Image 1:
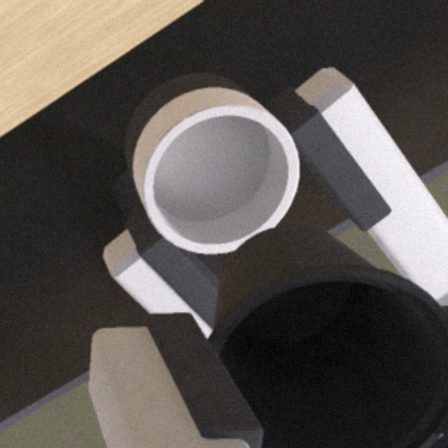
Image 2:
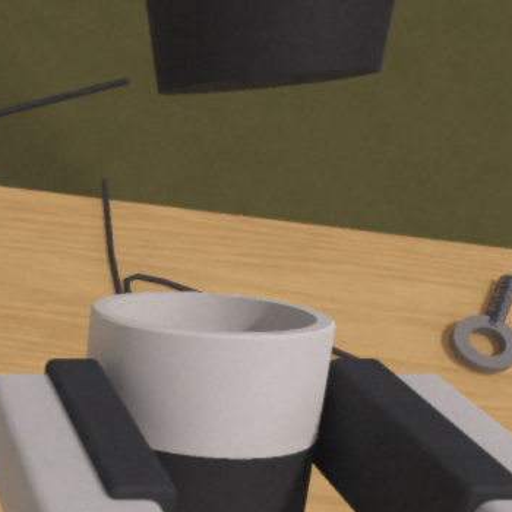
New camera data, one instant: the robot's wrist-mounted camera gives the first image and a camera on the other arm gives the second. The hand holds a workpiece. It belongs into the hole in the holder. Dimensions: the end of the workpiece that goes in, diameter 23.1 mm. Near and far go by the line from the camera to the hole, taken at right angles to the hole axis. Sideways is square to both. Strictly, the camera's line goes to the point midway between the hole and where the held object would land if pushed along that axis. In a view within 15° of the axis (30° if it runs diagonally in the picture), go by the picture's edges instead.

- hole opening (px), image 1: [220, 182]
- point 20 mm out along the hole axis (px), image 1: [242, 214]
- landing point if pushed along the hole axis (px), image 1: [248, 230]
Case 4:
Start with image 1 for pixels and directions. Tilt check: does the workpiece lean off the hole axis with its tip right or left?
right
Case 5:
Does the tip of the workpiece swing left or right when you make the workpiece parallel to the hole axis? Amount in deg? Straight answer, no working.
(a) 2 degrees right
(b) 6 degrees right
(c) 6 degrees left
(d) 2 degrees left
c
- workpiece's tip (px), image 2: [264, 83]
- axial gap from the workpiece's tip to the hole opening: 29.0 mm
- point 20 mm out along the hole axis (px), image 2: [227, 158]
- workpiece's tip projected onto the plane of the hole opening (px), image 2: [231, 330]
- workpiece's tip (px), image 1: [286, 286]
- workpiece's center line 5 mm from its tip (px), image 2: [266, 37]
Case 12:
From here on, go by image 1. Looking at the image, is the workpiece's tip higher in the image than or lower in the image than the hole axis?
lower
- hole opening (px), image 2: [208, 311]
